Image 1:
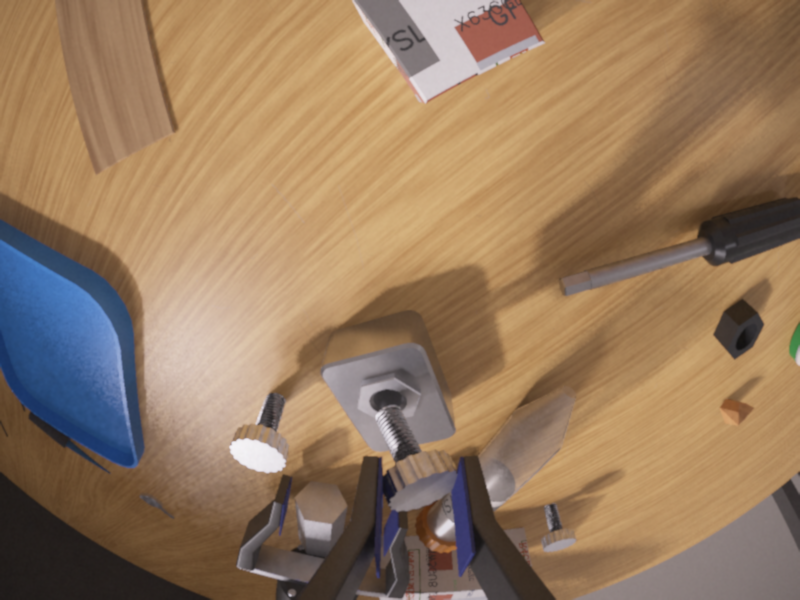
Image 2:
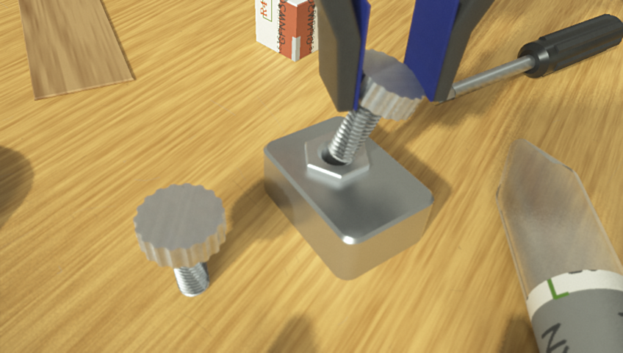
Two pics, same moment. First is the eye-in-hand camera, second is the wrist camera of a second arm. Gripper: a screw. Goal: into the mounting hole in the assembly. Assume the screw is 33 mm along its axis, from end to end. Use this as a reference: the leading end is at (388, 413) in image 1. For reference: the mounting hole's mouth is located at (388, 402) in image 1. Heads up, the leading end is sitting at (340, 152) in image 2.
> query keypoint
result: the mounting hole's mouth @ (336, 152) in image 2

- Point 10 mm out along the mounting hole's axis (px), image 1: (387, 423)
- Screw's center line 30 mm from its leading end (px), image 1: (421, 484)
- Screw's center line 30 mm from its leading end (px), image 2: (385, 81)
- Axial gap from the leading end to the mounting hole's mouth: 2.7 mm
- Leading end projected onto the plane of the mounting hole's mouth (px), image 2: (339, 158)
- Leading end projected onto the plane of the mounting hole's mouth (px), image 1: (388, 408)
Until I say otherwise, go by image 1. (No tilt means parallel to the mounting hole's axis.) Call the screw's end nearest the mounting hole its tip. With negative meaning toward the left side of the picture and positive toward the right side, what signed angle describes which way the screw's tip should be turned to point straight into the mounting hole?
+22°
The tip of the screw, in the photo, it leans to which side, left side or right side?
left
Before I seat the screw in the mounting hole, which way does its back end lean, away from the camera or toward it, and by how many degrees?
Away from the camera, by 3 degrees.
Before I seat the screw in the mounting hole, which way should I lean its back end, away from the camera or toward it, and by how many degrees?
Toward the camera, by 3 degrees.
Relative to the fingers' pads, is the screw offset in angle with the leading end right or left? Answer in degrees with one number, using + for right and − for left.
-21
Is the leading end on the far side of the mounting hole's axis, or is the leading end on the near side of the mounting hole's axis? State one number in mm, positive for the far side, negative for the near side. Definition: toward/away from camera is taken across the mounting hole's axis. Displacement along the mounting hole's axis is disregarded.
+3.1
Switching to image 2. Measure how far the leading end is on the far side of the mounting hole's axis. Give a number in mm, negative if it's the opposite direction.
-2.9
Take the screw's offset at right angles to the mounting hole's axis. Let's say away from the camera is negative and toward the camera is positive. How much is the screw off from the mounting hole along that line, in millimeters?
+2.9 mm
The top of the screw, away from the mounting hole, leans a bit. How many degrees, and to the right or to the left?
21° to the right
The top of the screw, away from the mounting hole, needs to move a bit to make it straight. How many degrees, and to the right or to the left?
21° to the left
